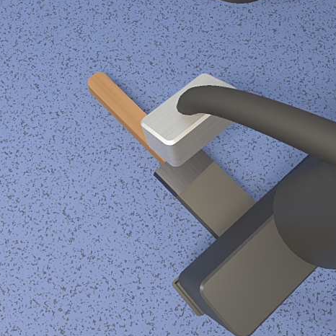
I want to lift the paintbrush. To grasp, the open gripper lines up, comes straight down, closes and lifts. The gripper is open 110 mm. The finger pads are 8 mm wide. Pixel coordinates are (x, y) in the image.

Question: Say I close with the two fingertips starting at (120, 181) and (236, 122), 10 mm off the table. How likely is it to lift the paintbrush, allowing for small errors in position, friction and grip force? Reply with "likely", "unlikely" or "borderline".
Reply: borderline
